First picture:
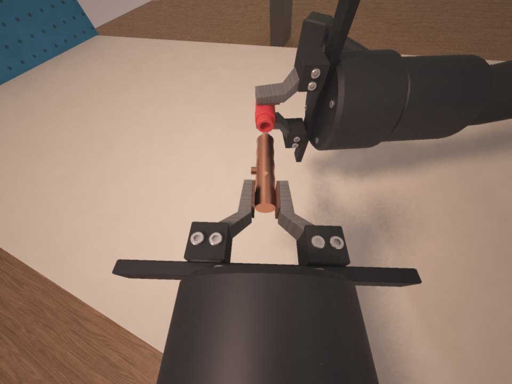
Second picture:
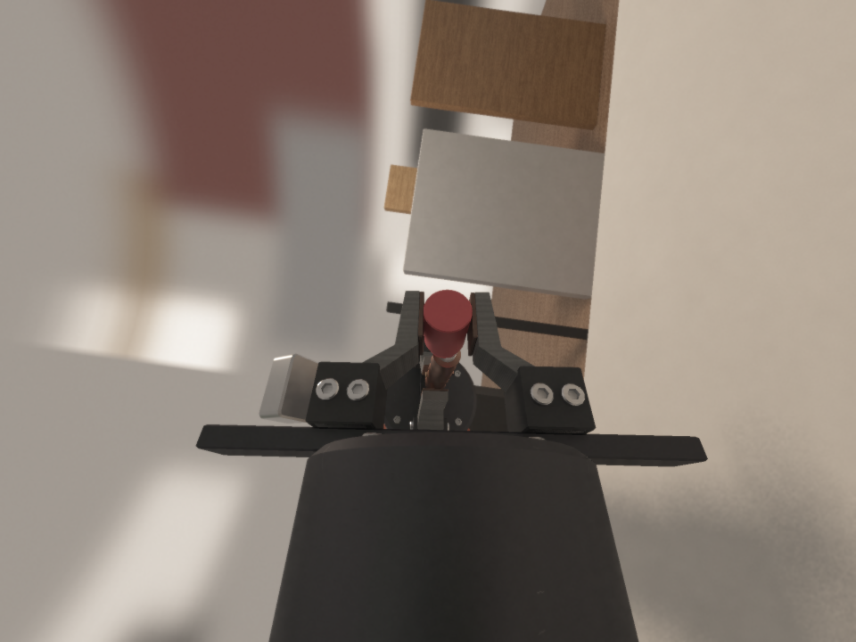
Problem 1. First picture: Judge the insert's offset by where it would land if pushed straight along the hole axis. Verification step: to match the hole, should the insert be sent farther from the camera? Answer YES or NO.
NO
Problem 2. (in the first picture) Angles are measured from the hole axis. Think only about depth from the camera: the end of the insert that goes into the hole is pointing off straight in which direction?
Away from the camera
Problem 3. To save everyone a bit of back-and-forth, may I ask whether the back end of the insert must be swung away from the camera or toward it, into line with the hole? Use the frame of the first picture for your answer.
Away
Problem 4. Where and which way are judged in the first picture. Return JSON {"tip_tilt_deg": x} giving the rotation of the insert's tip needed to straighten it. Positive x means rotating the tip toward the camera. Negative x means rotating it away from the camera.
{"tip_tilt_deg": 5}
